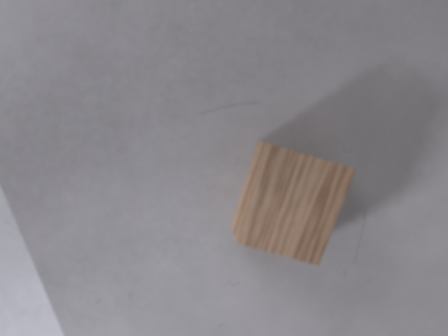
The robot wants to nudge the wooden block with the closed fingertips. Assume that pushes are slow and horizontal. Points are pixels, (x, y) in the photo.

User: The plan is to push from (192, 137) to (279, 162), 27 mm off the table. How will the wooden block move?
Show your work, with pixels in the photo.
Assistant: In the photo, it goes mostly right.
The center of mass is at (287, 201). Projected to the push's height, it's at (292, 205).
The push's line passes above the center of mass.
Pushing right, above the center of mass, turns it clockwise.
Answer: It slides, and turns clockwise by about 15° (seen from above).
